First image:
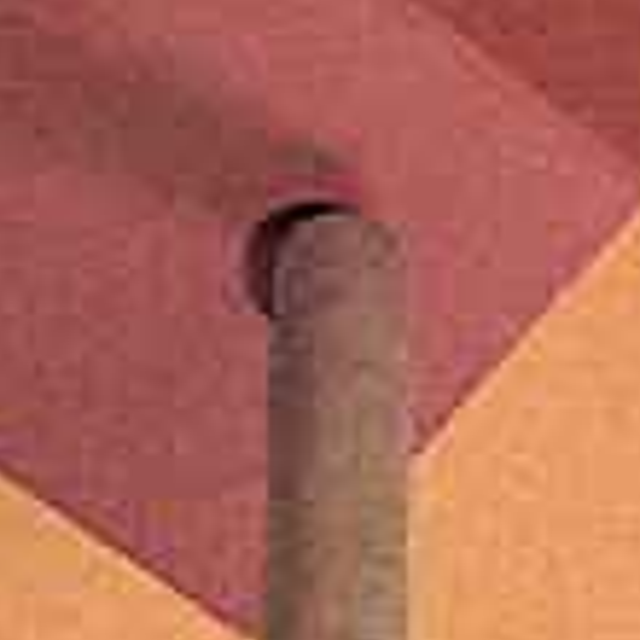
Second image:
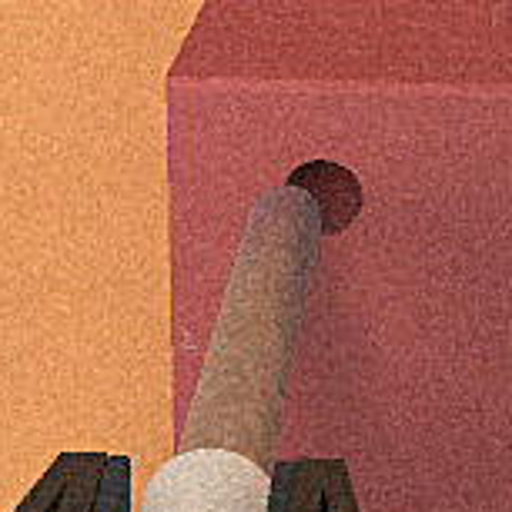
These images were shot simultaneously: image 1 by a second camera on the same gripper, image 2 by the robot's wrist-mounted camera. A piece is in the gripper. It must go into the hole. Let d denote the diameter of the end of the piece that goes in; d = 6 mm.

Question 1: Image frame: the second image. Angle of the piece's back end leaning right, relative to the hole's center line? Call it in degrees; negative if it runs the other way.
1
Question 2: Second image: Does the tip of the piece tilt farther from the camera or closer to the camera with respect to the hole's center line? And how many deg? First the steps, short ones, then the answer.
Tip at [285, 220]
30 mm back along its center line: [244, 379]
If it were straight, that would be at [220, 419]
The difference has a component of 43.2 px closer to the camera
At about 13.06 px/mm, that's 43.2 / 13.06 = 3.3 mm
Its back end leans asin(3.3 / 30) = 6° that way, so its tip points farther from the camera
=> 6 degrees farther
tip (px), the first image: [341, 269]
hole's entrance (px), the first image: [314, 267]
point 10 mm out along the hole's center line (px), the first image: [300, 366]
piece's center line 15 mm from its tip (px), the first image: [337, 458]
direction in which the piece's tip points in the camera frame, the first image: [-0.16, -0.39, 0.91]
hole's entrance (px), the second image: [322, 197]
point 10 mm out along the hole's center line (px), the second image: [305, 254]
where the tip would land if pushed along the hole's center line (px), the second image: [293, 197]
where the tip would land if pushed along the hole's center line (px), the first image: [346, 230]
